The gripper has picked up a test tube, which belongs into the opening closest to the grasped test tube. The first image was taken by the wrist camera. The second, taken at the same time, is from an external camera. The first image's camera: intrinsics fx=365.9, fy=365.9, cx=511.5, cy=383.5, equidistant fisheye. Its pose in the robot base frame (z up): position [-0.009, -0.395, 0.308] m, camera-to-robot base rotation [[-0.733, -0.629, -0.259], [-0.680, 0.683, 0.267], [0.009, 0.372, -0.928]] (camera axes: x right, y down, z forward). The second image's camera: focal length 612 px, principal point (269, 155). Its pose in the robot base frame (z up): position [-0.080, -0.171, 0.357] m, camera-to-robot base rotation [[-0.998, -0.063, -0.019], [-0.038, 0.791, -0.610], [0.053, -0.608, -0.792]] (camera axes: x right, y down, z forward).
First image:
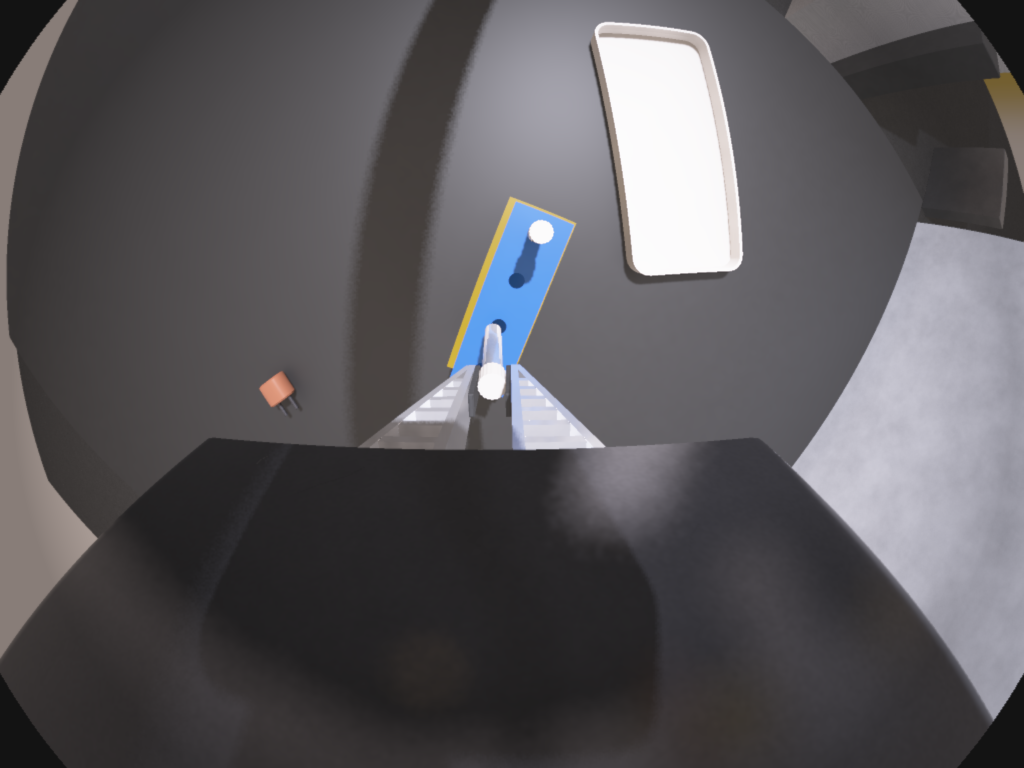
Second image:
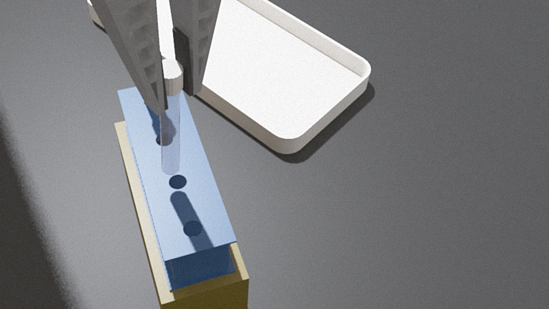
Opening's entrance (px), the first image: (498, 326)
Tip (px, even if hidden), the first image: (493, 330)
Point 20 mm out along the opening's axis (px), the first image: (497, 334)
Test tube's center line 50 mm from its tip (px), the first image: (492, 364)
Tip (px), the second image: (170, 168)
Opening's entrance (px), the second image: (177, 181)
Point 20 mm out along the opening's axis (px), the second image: (175, 158)
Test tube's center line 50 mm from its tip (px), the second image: (169, 104)
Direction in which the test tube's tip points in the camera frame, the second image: [-0.12, 0.58, 0.80]
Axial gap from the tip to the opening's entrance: 14 mm
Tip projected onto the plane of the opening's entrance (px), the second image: (172, 183)
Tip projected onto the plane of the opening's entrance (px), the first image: (493, 325)
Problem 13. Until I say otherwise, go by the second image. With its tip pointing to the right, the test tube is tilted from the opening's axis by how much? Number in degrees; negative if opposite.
-4
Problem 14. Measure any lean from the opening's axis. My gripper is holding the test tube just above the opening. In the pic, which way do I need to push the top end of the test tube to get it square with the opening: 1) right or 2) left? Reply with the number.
2
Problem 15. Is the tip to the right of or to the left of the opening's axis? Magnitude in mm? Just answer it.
Left, 3 mm
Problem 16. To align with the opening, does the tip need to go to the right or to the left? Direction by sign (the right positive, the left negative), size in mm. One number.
3
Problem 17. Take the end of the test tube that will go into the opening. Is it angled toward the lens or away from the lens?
Away from the lens
